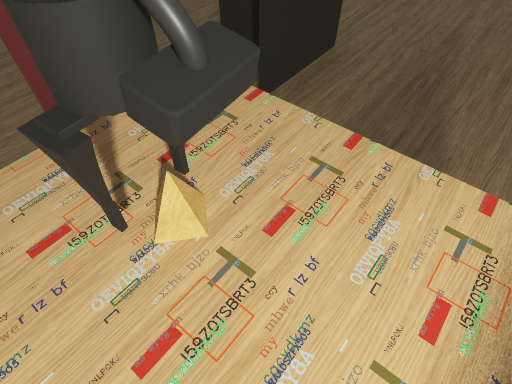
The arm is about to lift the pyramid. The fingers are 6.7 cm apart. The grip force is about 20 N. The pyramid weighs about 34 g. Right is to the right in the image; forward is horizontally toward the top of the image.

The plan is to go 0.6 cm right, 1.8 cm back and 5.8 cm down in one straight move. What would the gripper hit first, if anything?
The pyramid
